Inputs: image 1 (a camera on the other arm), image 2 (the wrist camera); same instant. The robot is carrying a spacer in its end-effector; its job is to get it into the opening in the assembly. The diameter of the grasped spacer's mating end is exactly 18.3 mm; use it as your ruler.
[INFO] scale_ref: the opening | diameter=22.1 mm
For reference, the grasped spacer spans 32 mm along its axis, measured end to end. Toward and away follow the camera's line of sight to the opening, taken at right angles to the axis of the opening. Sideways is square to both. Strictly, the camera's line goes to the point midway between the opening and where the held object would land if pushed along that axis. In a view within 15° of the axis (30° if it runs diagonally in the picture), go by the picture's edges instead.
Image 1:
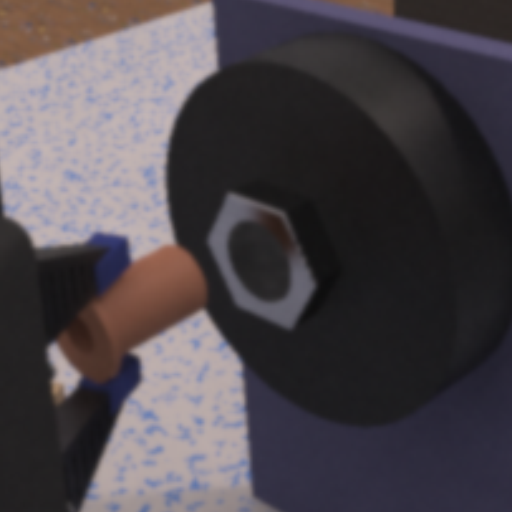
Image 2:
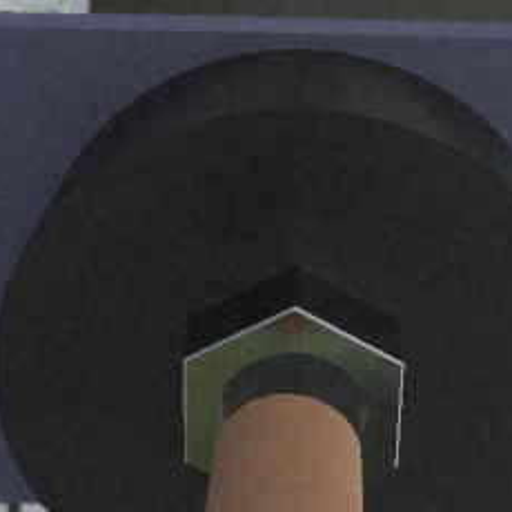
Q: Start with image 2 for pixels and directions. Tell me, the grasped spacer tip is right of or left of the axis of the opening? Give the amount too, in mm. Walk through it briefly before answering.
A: Tip at [288, 455], opening at [292, 415]
Gap along the axis ≈ 17.2 mm
Pushed straight in, it lands at [291, 361]
Its miss has a component of 2.8 px left
Scale that way ≈ 6.81 px/mm
Offset = 2.8 / 6.81 = 0.4 mm
So: left, 0.4 mm
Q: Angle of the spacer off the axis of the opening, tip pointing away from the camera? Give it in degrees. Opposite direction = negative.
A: +1
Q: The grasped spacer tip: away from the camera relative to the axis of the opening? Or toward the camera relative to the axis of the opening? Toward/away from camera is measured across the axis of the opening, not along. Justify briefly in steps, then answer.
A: Image 2: tip at [288, 455], opening at [292, 415]
Image 1: tip at [181, 278], opening at [258, 262]
Let g be the gap along the axis, d the offset away from image 2's camera, and s the offset to the right in image 2
s ≈ -0.4 mm
In image 2 it looks 4.5 mm out along the axis: 0.67 g + 0.74 d = 4.5
In image 1 it looks 18.4 mm out along the axis: 0.79 g - 0.48 d - 0.37 s = 18.4
Solving: g = 17.3 mm, d = -9.6 mm
So: toward
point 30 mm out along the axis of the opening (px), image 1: [169, 311]
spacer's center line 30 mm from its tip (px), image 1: [85, 331]
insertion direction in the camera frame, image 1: [0.71, -0.36, 0.60]
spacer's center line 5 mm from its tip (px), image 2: [286, 488]
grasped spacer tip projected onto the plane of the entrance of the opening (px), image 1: [231, 252]
